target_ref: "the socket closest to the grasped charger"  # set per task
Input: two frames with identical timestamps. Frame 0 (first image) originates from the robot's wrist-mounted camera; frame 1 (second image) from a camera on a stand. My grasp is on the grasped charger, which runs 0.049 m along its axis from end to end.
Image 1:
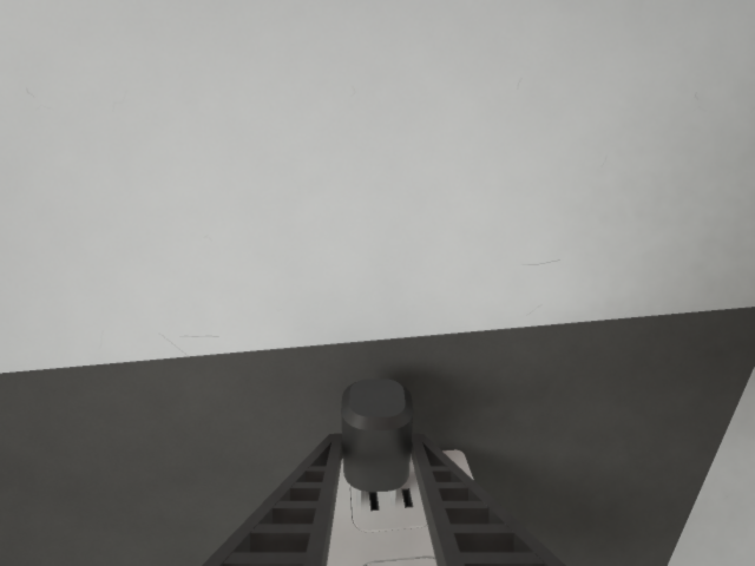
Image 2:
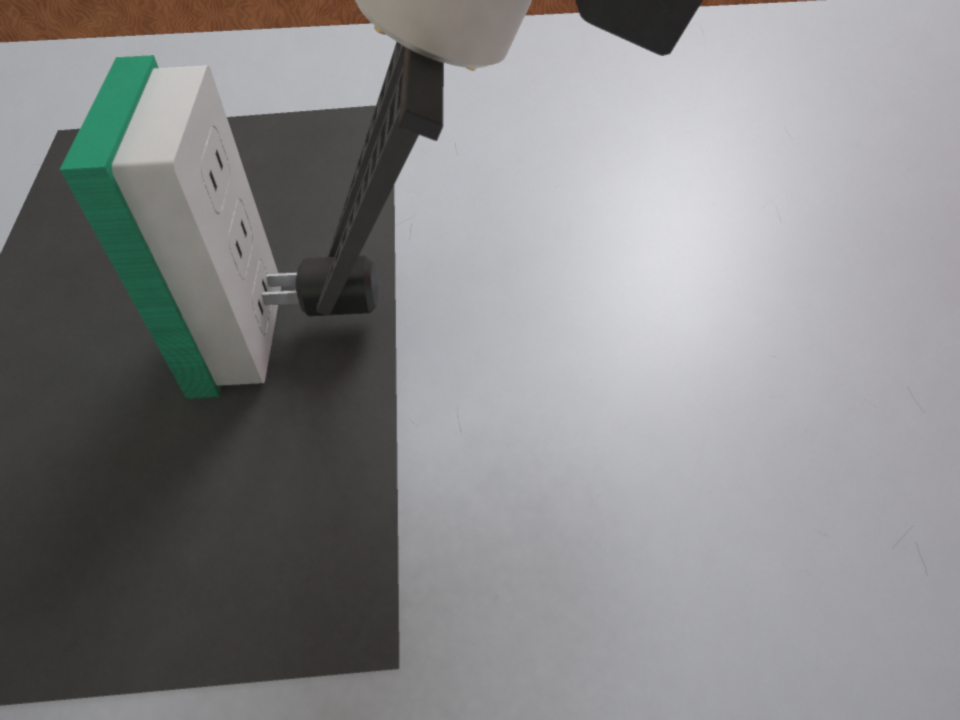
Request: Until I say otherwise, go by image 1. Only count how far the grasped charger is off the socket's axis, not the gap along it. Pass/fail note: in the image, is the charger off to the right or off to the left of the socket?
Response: Off to the left
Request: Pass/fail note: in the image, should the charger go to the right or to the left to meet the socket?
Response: To the right
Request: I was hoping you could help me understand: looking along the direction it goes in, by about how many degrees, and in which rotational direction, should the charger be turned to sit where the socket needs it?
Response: 5° counterclockwise
